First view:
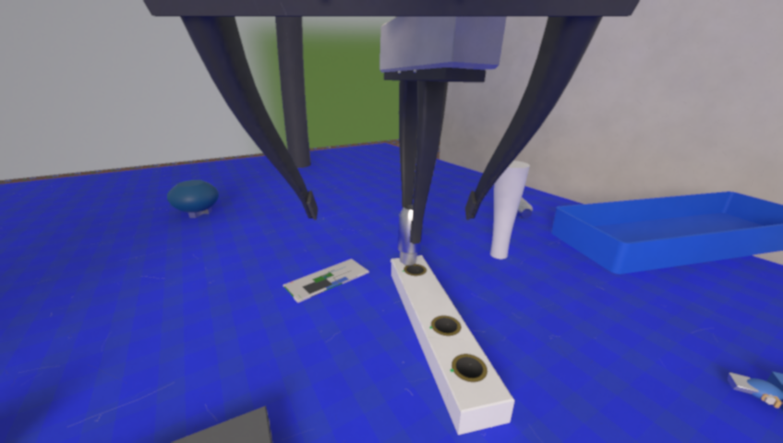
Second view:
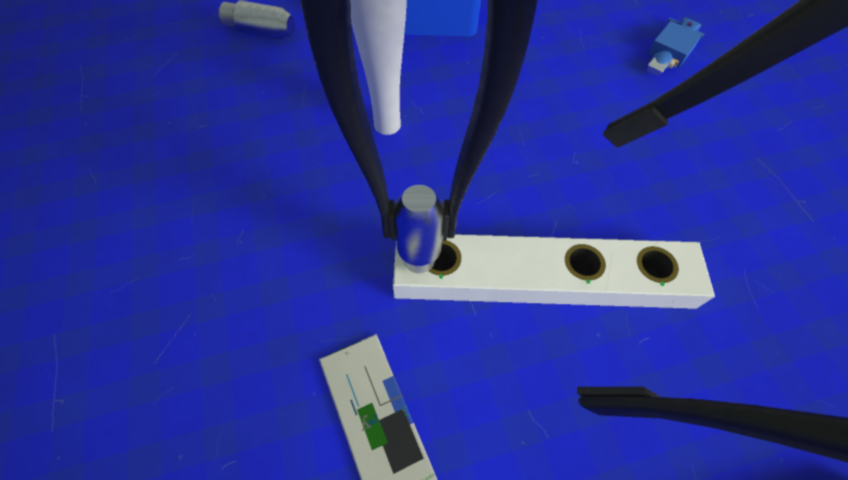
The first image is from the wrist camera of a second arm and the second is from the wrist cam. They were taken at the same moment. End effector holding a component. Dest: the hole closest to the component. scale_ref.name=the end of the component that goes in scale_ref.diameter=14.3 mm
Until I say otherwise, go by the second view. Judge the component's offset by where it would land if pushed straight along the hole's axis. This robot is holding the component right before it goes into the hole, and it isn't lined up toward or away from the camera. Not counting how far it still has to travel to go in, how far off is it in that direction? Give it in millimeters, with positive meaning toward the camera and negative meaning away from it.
+3.4 mm
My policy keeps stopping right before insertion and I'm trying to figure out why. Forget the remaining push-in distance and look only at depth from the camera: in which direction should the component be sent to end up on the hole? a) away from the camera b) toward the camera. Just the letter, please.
a
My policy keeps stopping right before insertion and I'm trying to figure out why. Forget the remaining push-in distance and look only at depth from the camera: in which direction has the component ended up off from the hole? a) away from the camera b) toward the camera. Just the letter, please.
b
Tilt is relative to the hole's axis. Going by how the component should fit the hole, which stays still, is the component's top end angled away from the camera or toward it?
The top end is angled 3 degrees away from the camera.
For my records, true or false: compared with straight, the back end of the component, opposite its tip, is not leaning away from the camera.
False
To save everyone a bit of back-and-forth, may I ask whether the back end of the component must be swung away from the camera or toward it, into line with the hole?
Toward
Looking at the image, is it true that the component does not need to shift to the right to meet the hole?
No
